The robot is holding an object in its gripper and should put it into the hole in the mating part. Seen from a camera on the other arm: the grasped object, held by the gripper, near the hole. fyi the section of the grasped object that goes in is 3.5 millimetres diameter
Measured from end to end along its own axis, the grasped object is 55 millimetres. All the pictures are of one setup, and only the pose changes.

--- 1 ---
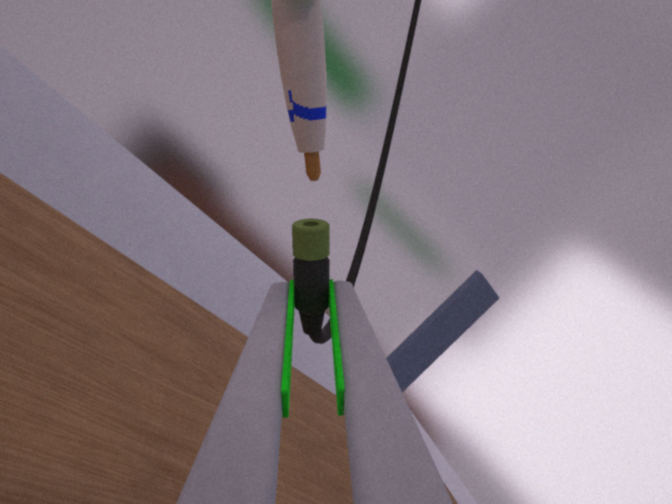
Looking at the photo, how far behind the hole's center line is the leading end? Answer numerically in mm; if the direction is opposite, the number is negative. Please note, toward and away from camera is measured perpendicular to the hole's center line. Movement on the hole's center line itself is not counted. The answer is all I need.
0.5
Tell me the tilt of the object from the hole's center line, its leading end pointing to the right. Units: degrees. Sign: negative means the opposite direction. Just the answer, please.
5
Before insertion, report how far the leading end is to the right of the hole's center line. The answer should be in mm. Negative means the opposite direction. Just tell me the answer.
1.0
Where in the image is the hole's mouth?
[310, 223]

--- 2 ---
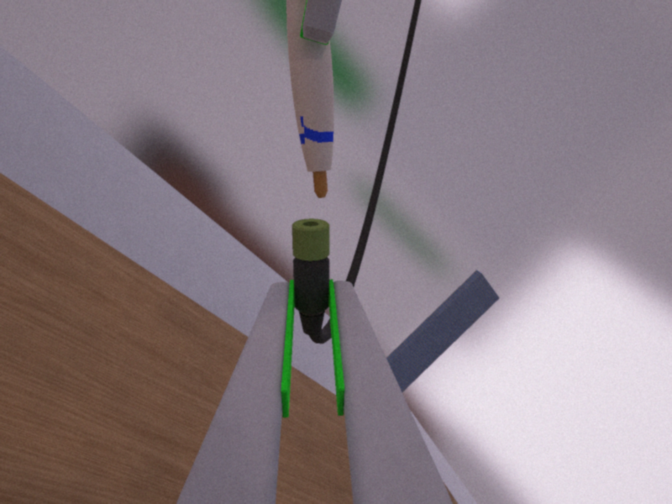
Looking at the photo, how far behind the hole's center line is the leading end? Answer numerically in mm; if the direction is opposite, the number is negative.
8.3
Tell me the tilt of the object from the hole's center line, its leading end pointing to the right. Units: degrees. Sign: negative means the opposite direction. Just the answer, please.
4
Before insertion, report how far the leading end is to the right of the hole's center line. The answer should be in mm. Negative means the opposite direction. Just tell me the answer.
2.8
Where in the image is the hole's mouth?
[310, 223]

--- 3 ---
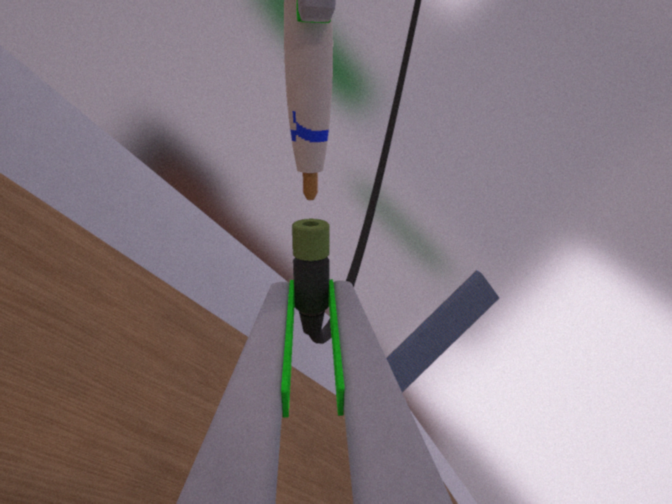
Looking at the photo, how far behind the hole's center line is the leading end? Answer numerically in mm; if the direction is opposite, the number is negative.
0.0
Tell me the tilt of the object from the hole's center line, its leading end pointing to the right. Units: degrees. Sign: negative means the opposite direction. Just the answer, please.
0
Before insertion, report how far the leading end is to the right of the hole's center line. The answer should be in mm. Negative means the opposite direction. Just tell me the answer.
0.0
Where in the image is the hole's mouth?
[310, 223]

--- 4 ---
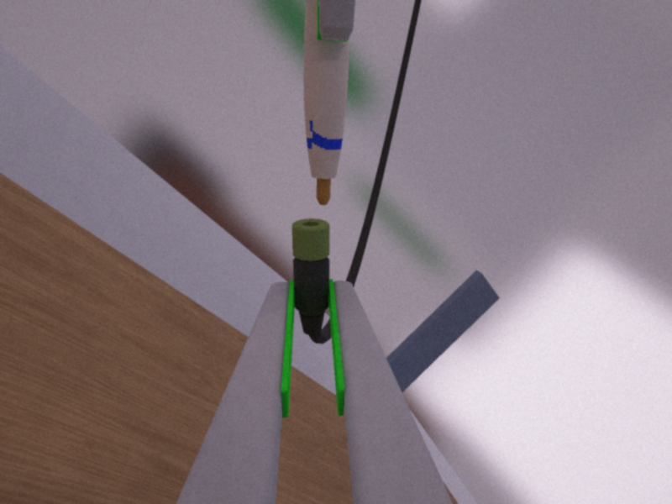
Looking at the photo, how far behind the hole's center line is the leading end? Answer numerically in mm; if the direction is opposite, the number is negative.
4.5
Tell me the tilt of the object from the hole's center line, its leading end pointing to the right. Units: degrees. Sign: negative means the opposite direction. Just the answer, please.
-1
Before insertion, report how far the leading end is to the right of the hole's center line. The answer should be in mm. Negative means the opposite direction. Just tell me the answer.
3.1
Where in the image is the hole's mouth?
[310, 223]
